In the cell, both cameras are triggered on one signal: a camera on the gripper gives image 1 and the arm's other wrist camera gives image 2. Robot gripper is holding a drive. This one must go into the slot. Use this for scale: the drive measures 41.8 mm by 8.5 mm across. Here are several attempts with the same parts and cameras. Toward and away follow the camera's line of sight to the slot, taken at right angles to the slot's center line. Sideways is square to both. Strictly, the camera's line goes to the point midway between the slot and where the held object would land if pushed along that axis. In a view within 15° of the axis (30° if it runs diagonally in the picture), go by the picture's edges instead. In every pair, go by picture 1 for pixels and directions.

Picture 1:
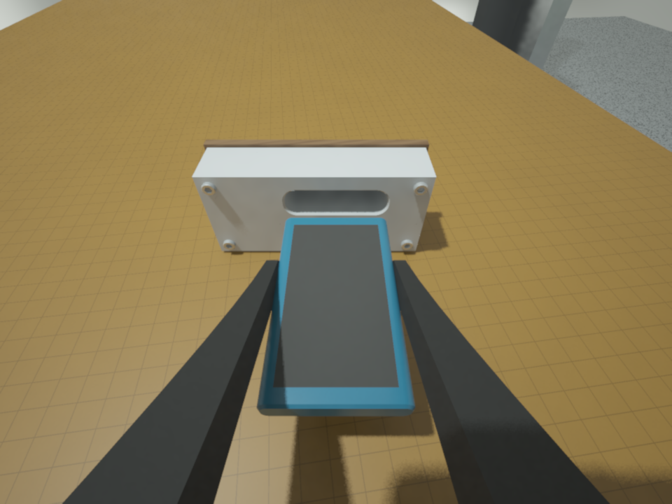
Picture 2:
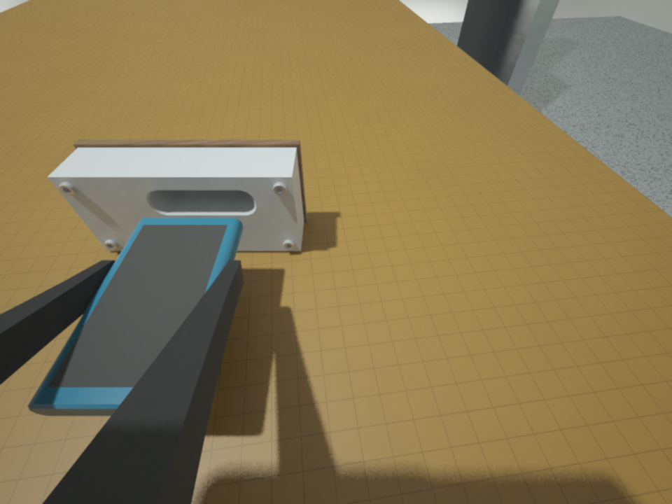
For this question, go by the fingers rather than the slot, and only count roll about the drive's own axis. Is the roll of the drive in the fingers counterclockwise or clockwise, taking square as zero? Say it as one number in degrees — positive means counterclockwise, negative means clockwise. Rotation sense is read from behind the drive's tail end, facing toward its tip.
0.0

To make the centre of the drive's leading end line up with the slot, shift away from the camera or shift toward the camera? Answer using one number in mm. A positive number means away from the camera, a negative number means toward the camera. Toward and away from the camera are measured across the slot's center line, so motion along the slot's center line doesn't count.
0

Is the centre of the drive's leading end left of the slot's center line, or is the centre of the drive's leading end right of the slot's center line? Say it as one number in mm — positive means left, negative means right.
0

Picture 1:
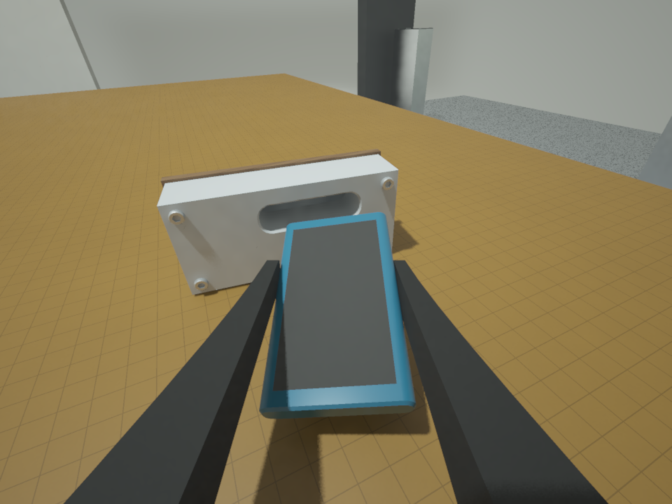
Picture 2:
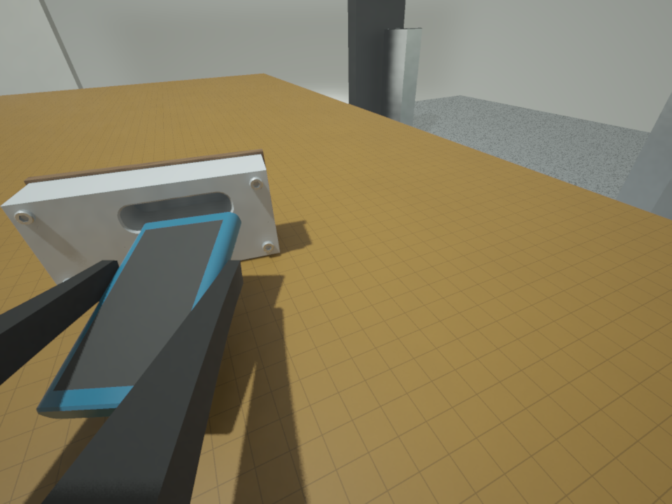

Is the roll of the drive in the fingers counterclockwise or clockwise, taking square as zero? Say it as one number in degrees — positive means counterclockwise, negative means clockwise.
+9.7

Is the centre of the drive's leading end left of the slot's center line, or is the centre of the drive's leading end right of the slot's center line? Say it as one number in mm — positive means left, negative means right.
-7
